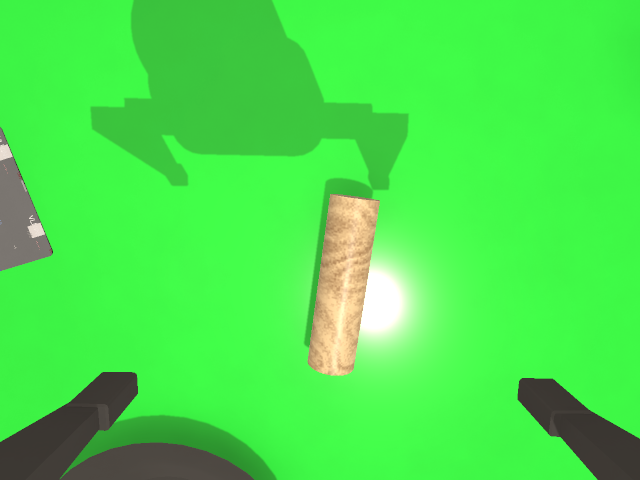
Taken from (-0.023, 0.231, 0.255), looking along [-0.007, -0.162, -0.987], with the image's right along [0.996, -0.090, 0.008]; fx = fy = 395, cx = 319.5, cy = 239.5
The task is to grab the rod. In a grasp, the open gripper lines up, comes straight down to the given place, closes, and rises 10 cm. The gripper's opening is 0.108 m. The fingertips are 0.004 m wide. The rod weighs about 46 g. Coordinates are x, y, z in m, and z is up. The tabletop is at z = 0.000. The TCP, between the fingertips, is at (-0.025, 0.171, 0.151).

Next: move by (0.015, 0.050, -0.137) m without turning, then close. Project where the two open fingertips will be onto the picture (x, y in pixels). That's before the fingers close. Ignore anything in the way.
(249, 187) and (427, 191)

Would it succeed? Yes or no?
No

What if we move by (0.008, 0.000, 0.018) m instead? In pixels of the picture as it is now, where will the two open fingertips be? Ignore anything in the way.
(137, 420) and (589, 426)
